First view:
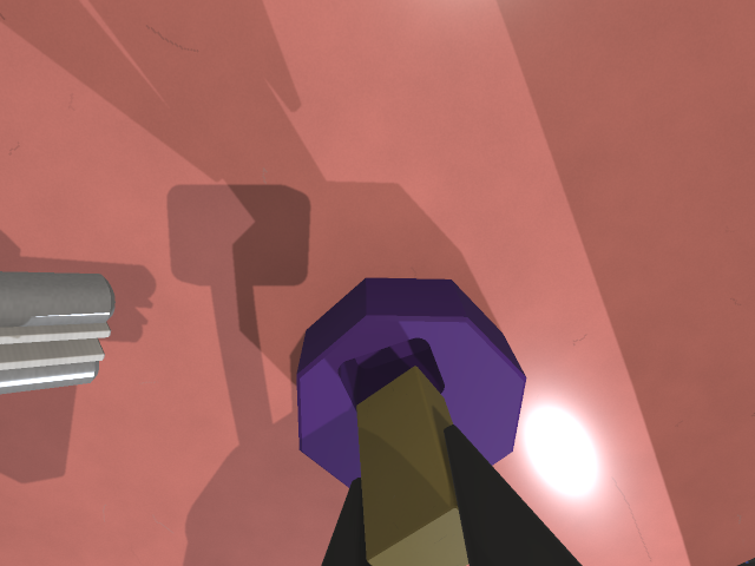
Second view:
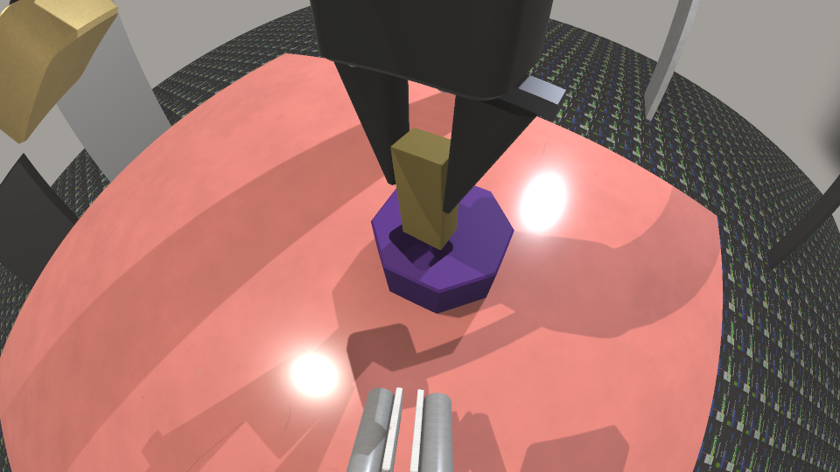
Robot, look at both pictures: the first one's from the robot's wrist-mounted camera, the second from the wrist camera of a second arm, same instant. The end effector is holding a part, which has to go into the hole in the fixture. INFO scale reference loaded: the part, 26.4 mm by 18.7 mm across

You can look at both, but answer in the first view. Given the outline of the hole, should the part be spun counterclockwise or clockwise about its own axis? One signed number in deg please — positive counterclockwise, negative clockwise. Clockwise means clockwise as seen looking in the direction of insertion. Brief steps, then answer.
Across its tip, its midline runs from (371, 421) to (429, 382)
Matched to the hole, that would run from (367, 414) to (434, 390)
So it's rolled about 16° counterclockwise
=> -16
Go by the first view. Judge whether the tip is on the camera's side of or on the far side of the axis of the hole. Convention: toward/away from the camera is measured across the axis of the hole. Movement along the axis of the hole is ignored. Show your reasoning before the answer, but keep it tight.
The first view: tip at (400, 402), hole at (391, 379)
The second view: tip at (429, 230), hole at (420, 241)
Let g be the gap along the axis, d the offset away from the first view's camera, and s the offset to the right in the first view
s ≈ 2.2 mm
In the first view it looks 8.3 mm out along the axis: 0.57 g + 0.82 d - 0.01 s = 8.3
In the second view it looks 5.6 mm across the axis (right is positive): 0.91 d - 0.41 s = 5.6
Solving: g = 4.3 mm, d = 7.1 mm
=> far side
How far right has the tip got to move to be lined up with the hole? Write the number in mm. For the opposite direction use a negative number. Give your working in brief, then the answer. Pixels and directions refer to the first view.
Tip at (400, 402), hole at (391, 379)
Gap along the axis ≈ 4.2 mm
Pushed straight in, it lands at (399, 395)
Its miss has a component of 6.1 px right
Scale that way ≈ 2.77 px/mm
Offset = 6.1 / 2.77 = 2.2 mm
=> -2.2
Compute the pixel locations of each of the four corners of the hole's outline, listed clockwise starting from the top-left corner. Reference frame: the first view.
(333, 365), (425, 334), (448, 393), (360, 421)
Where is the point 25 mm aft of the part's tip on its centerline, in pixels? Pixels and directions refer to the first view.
(410, 451)
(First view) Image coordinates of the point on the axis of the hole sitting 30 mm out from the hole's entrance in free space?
(397, 437)
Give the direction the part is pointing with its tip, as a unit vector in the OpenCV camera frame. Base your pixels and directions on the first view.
[-0.08, -0.38, 0.92]
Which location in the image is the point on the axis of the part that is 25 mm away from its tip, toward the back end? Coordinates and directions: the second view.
(428, 200)
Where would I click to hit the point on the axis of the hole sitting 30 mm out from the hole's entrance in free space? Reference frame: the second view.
(419, 208)
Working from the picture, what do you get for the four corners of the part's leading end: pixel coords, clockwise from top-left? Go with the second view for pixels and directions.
(420, 211), (456, 228), (440, 250), (403, 231)
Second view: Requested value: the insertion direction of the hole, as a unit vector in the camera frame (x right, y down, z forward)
[0.01, 0.57, 0.82]
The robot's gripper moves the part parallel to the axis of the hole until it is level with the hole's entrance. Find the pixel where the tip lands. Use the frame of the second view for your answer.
(429, 234)
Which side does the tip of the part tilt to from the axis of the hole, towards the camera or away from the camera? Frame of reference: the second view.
towards
